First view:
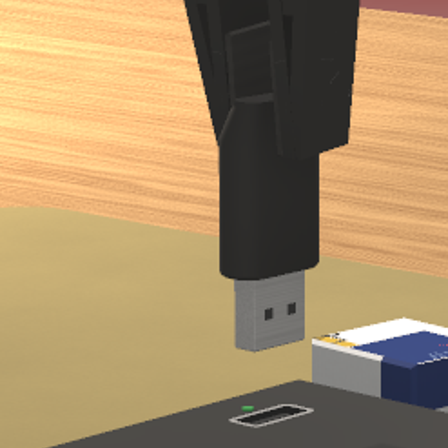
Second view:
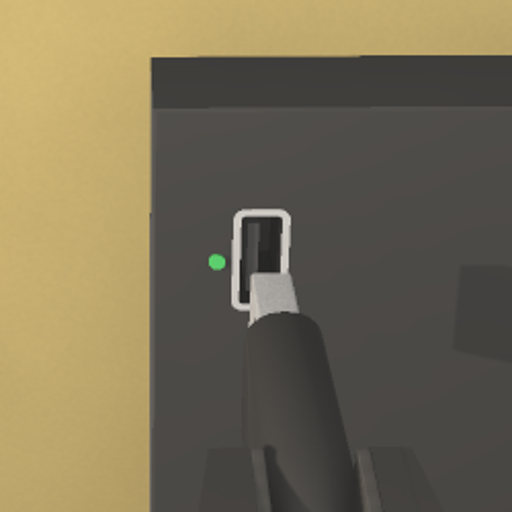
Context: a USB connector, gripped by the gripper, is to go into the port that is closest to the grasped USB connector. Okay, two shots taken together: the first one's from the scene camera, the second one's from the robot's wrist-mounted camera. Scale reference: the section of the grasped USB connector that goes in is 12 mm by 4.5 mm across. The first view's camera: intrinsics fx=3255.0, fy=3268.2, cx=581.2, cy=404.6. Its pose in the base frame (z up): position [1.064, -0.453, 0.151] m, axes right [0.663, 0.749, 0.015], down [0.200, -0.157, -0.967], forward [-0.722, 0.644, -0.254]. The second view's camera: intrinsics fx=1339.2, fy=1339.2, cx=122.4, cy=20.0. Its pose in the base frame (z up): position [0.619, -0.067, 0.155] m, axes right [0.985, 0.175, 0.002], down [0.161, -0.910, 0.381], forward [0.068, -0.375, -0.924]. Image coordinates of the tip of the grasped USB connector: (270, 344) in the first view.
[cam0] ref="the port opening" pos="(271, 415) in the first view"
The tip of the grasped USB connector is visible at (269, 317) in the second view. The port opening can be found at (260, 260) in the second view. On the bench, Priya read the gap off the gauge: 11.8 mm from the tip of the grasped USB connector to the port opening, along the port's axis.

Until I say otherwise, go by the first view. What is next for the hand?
It's lined up and straight, so push it straight in.
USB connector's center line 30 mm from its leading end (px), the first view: (269, 159)
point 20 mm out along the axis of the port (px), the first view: (270, 294)
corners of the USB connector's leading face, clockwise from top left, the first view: (233, 348), (285, 335), (305, 339), (254, 352)
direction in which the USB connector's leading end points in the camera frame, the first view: [-0.02, 0.97, 0.25]
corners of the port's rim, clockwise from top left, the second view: (241, 216), (282, 215), (278, 303), (238, 303)
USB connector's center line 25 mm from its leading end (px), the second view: (295, 468)
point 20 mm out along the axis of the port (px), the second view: (278, 361)
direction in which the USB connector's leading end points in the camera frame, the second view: [0.00, -0.38, 0.93]
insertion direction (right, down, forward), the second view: [0.00, -0.38, 0.92]
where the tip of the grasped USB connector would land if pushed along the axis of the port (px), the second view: (259, 260)
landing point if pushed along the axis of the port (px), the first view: (270, 415)
